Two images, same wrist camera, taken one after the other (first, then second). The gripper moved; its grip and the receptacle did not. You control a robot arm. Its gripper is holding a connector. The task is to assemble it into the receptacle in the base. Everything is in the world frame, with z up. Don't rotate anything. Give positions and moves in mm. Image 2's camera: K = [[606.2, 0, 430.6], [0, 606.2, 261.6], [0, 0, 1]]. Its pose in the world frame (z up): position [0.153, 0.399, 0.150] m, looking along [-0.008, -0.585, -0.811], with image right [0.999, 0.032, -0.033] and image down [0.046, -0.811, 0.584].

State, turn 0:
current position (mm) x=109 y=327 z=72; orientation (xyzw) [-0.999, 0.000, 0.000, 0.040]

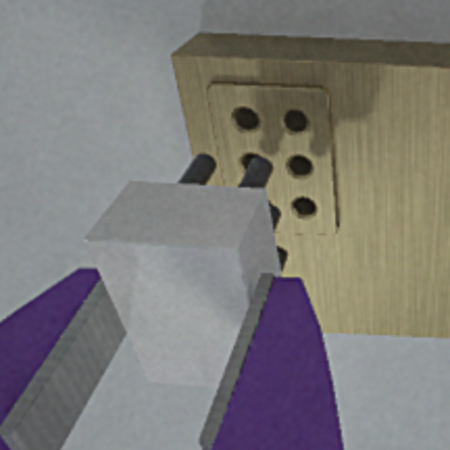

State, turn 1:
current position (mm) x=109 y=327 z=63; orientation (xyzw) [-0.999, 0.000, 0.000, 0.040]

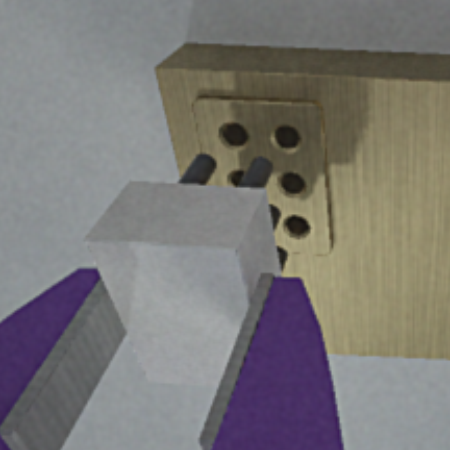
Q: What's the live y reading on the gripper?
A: 327

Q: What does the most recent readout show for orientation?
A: [-0.999, 0.000, 0.000, 0.040]

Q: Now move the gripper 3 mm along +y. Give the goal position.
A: x=109 y=330 z=63
